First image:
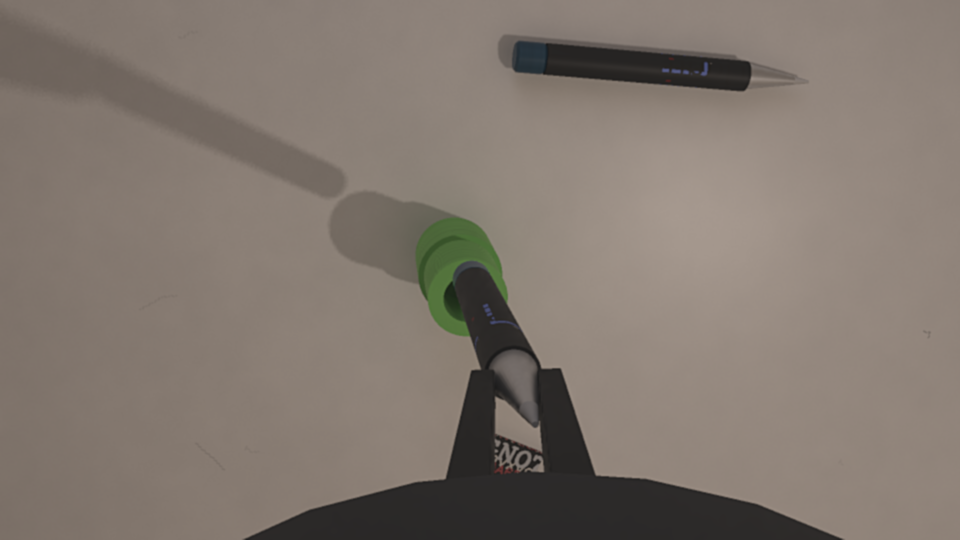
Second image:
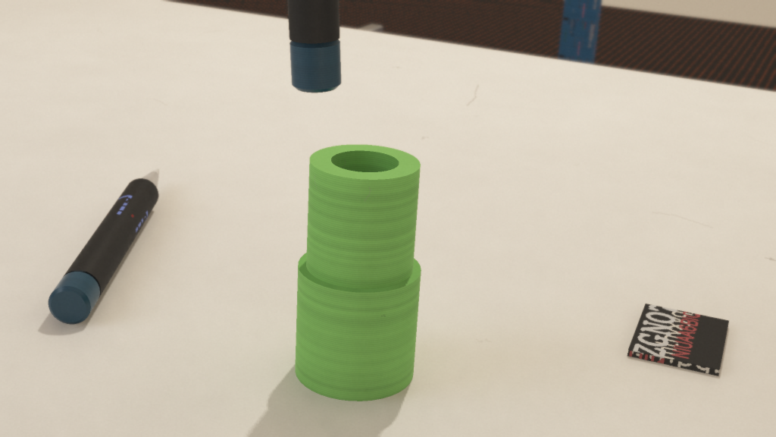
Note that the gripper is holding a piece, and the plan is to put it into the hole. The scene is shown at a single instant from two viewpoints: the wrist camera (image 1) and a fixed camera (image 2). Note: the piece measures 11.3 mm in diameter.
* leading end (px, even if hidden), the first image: [471, 278]
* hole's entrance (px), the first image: [468, 298]
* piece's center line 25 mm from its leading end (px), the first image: [479, 297]
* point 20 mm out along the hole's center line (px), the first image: [474, 318]
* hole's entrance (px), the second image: [365, 161]
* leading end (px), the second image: [316, 87]
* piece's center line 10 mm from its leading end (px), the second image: [315, 43]
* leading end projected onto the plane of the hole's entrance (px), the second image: [314, 160]
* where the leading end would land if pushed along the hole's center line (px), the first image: [465, 263]

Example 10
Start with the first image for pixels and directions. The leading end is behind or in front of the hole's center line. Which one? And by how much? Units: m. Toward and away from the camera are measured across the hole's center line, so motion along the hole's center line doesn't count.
0.012 m in front

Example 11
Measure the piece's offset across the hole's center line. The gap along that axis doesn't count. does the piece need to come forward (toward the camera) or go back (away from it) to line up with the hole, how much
back, 12 mm

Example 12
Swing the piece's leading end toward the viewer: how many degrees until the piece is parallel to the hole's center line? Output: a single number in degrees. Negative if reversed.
4

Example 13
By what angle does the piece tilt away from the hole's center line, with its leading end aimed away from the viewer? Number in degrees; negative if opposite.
4

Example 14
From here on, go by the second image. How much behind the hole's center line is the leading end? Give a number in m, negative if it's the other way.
-0.001

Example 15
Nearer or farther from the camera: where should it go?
farther
